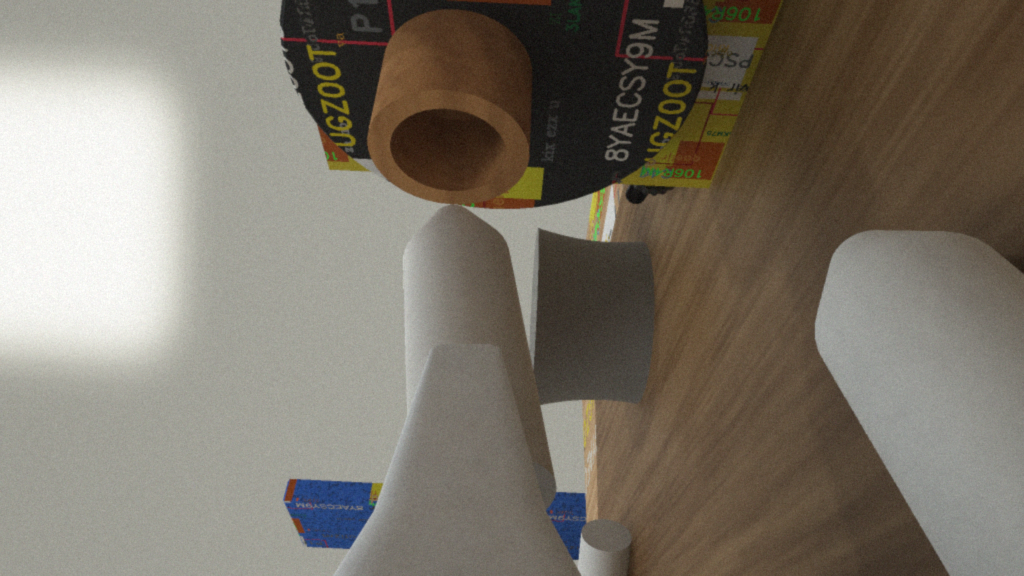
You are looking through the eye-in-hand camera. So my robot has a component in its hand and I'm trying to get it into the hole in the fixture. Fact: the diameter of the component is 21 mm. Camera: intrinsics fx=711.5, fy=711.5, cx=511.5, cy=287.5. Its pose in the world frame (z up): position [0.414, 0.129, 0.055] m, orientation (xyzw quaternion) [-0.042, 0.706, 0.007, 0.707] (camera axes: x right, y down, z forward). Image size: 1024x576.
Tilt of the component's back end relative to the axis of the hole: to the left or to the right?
Right
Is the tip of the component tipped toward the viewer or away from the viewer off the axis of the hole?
Away
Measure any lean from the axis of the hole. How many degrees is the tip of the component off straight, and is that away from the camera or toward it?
16.1°, away from the camera
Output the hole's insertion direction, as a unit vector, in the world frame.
[0.60, -0.80, 0.00]
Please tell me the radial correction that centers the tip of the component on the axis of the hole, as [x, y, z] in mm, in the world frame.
[-9.6, -7.2, 1.0]
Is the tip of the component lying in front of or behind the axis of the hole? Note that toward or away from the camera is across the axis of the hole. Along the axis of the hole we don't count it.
Behind
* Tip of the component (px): (452,222)
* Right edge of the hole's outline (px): (506,160)
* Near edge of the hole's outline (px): (453,109)
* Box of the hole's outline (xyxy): [390, 108, 506, 190]
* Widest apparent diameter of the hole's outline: 117 px
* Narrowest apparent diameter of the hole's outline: 81 px
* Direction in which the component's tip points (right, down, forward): [-0.13, -0.67, 0.73]
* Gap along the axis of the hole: 8.3 mm
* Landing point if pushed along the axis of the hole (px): (455,191)
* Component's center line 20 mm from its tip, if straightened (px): (443,303)
